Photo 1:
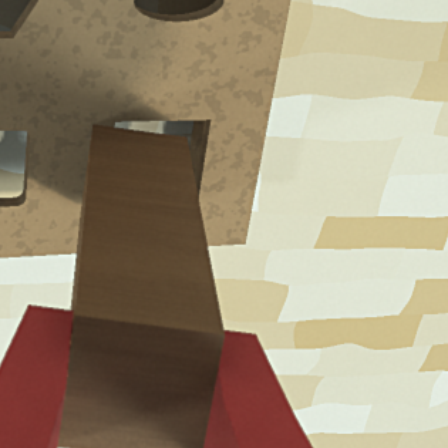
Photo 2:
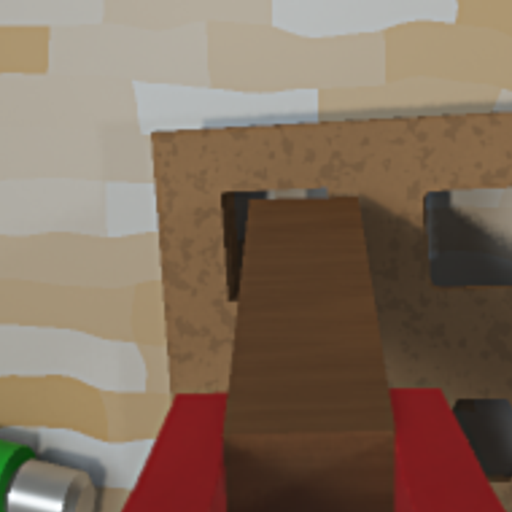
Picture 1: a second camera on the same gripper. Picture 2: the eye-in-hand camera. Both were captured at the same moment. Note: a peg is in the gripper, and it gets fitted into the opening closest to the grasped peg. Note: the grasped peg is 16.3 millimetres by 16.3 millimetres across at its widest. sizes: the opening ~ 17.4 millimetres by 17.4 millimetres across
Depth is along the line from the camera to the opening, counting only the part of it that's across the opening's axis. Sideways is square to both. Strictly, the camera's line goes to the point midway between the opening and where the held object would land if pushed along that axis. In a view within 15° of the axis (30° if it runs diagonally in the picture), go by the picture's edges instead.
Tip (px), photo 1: (133, 175)
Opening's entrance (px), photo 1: (157, 164)
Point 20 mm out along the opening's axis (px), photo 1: (190, 225)
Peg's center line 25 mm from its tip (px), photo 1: (134, 226)
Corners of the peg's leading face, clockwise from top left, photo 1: (92, 124), (186, 137), (172, 225), (80, 212)
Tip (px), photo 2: (305, 249)
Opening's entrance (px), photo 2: (277, 245)
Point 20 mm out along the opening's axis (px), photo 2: (236, 263)
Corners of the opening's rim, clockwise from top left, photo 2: (220, 192), (327, 187), (334, 299), (228, 301)
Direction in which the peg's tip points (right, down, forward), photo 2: [-0.01, -0.31, 0.95]
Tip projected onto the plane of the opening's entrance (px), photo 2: (311, 245)
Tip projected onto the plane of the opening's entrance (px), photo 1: (127, 164)
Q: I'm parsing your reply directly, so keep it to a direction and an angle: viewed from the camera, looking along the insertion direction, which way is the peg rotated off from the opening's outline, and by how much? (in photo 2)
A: clockwise 4°
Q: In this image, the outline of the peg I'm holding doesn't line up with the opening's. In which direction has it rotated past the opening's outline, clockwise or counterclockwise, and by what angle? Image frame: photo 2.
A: Clockwise, 4°.
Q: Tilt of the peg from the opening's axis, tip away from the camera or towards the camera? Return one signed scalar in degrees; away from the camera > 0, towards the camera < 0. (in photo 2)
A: 9
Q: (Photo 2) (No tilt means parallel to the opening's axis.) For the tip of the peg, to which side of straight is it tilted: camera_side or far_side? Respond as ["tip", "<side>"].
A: ["tip", "far_side"]
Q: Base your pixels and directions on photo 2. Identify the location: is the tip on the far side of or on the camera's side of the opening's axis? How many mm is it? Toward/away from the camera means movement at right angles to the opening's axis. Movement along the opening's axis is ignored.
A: 5 mm to the camera's side
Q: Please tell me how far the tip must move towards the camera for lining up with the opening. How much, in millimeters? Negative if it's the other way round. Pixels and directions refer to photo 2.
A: -5
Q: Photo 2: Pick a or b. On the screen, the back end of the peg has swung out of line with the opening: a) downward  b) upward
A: a
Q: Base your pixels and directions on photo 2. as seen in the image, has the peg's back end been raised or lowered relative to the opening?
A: it's been lowered.
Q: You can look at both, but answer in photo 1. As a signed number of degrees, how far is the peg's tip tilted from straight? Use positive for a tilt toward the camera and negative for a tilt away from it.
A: -18°
